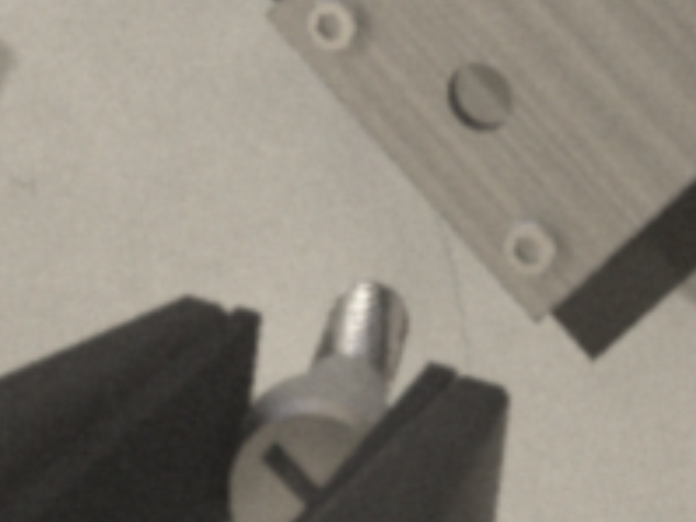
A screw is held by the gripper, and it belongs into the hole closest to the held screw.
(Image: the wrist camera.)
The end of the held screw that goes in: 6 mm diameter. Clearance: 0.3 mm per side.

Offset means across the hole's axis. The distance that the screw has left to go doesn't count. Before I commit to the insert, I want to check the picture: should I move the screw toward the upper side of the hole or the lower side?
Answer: Move it toward the upper side in the picture.

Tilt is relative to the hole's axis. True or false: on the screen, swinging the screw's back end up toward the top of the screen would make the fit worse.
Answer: True

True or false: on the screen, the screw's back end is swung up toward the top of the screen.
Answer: True

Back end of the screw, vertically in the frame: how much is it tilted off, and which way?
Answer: 3°, up

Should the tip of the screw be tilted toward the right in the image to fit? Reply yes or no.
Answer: yes

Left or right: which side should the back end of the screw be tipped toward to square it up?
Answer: Left

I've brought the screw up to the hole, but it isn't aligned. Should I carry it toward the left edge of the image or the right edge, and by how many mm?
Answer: The left edge, 5.1 mm

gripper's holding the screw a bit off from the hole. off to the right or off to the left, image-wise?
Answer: to the right

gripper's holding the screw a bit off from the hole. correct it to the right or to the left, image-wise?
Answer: to the left
